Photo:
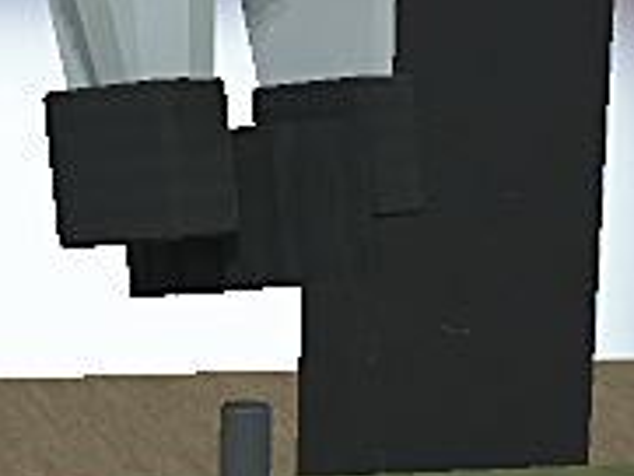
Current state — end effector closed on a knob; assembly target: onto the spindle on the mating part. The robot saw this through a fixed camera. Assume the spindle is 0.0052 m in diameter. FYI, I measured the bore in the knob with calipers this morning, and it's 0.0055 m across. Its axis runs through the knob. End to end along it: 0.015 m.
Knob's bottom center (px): [254, 285]
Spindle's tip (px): [245, 404]
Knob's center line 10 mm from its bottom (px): [245, 183]
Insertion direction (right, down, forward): [-0.03, 0.96, 0.28]
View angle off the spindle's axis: 78 degrees
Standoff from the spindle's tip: 12.5 mm
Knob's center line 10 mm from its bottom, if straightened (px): [256, 184]
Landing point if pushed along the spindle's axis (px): [252, 409]

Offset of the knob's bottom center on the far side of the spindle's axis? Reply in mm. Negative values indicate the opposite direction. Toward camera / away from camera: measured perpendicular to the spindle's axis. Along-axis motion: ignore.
-2.2

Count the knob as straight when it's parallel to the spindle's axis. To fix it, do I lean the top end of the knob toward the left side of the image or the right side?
Right side

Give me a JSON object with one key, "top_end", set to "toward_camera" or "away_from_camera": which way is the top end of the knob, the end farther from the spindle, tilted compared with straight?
{"top_end": "away_from_camera"}

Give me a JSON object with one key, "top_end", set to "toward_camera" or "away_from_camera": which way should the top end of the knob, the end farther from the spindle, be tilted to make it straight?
{"top_end": "toward_camera"}
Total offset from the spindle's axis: 2.3 mm
